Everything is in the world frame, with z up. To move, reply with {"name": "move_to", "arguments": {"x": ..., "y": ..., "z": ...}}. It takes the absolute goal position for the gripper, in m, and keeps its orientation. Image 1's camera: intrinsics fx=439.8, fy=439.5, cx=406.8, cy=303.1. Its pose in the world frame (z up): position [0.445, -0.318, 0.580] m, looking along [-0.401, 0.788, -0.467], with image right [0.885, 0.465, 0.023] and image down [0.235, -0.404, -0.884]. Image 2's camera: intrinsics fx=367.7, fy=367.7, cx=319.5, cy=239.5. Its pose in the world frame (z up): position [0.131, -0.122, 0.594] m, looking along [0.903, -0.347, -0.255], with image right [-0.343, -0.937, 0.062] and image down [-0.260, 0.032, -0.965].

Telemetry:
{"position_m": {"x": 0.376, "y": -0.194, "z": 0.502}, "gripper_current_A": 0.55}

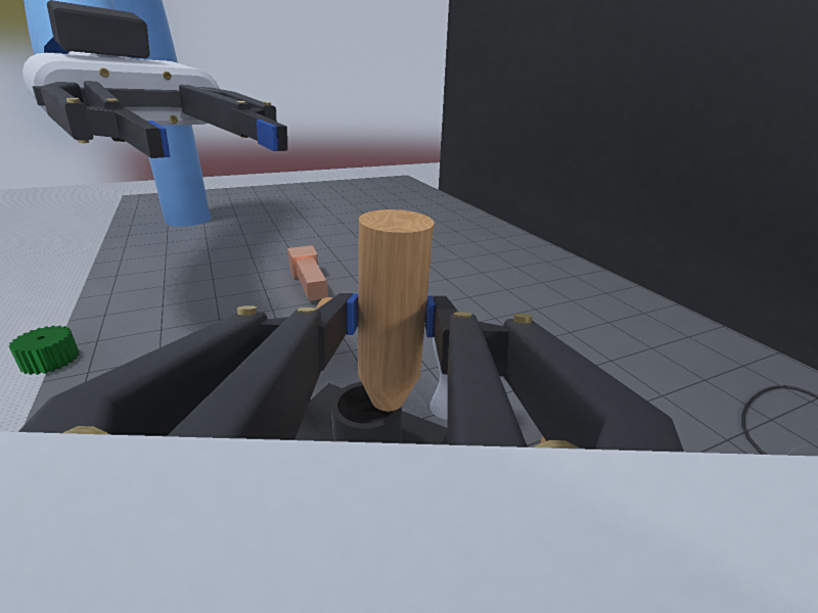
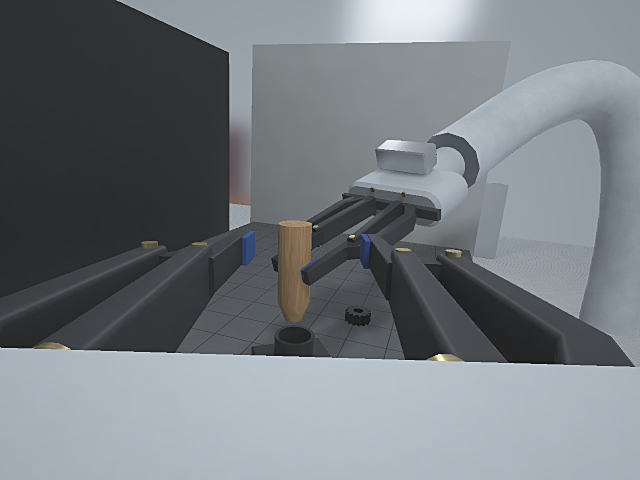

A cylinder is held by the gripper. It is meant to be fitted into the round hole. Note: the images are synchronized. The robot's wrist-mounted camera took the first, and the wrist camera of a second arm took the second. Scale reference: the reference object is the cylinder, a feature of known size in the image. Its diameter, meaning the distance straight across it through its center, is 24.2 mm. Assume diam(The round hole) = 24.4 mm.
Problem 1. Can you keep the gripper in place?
{"name": "move_to", "arguments": {"x": 0.376, "y": -0.194, "z": 0.502}}
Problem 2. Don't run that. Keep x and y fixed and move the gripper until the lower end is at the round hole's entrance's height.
{"name": "move_to", "arguments": {"x": 0.376, "y": -0.194, "z": 0.495}}
